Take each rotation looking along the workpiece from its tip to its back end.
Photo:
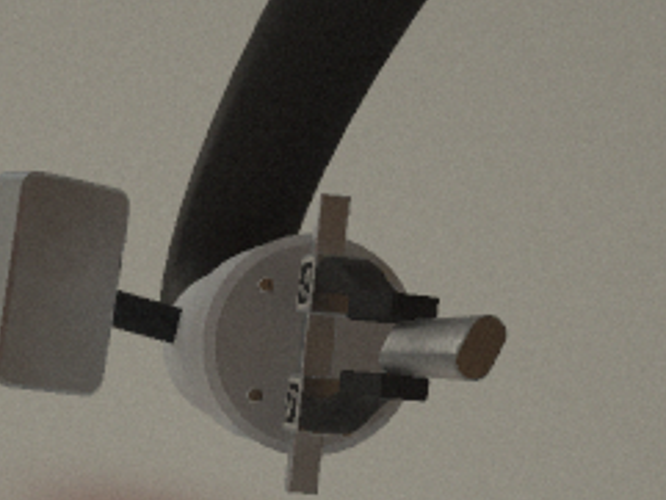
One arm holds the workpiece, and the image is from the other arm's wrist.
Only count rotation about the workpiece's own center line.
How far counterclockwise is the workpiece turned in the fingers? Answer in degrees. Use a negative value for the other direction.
-21
